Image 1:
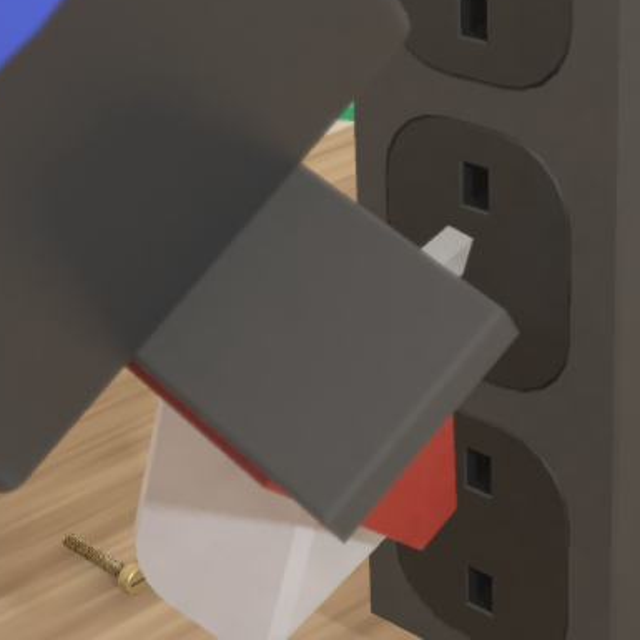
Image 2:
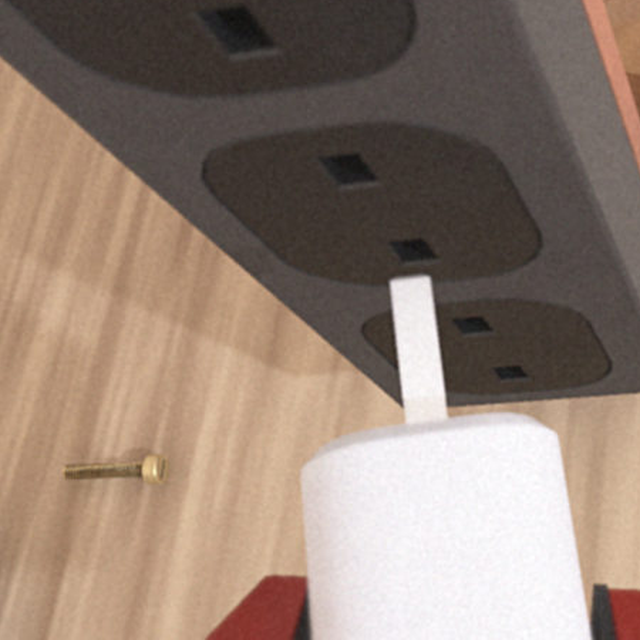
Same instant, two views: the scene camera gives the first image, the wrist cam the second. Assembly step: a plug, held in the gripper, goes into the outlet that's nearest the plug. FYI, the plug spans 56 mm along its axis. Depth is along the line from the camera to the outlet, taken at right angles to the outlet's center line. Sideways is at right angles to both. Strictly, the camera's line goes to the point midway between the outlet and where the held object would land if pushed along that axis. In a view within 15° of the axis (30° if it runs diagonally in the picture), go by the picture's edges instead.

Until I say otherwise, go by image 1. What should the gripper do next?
Tilt the plug's back end 7° toward the top of the picture and 5° away from the viewer, pivoting on its tip. Turn it 17° anticlockwise, as seen from its back end. Shift the plug 4.1 mm toward the top of the picture and 1.3 mm away from the viewer. Then guide it straight in.

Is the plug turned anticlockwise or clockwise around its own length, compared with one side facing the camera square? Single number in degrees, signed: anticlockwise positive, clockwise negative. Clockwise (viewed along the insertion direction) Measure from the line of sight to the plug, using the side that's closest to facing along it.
+24
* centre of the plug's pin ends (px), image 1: x=440, y=307
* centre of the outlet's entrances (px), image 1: x=474, y=254
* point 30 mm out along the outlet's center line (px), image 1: x=345, y=329
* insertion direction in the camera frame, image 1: [0.72, -0.28, 0.64]
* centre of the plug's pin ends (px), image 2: x=413, y=323
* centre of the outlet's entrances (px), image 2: x=382, y=215
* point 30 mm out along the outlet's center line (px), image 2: x=367, y=467
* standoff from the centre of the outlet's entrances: 13.1 mm
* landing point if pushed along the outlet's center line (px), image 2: x=417, y=220
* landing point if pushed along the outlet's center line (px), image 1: x=494, y=274

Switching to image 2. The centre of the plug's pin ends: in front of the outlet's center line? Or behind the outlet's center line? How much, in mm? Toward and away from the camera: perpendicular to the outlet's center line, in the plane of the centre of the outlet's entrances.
behind, 0.9 mm
